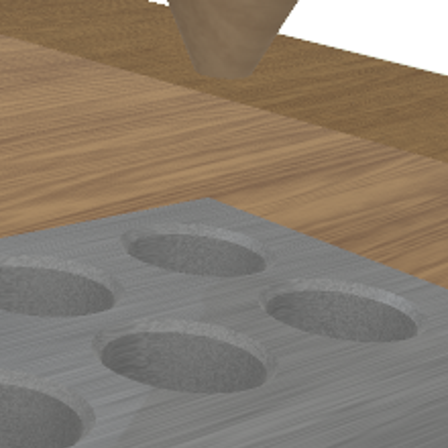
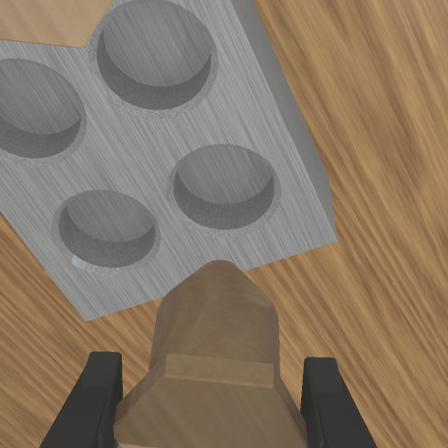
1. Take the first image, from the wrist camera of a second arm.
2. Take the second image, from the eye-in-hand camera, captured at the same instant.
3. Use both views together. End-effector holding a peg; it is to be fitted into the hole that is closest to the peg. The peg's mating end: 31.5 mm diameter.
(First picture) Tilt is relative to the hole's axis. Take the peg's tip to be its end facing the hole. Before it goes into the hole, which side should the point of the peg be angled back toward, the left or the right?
It should be angled back toward the left.

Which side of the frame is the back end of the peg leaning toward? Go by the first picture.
Left

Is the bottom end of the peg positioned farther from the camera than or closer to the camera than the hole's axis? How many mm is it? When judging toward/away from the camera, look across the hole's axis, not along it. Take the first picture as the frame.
0.1 mm closer

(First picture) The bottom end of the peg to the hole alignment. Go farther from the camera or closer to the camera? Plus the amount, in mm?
0.1 mm farther
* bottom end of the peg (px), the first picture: [223, 71]
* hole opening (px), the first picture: [197, 248]
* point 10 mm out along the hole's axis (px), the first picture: [203, 205]
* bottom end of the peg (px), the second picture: [220, 277]
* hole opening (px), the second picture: [223, 193]
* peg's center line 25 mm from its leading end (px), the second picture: [216, 339]
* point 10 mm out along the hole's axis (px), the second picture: [223, 212]
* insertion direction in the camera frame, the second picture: [0.03, -0.66, 0.75]
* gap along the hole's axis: 39.6 mm
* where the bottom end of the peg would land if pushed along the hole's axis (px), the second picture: [223, 193]
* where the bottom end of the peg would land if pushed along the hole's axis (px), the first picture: [198, 248]
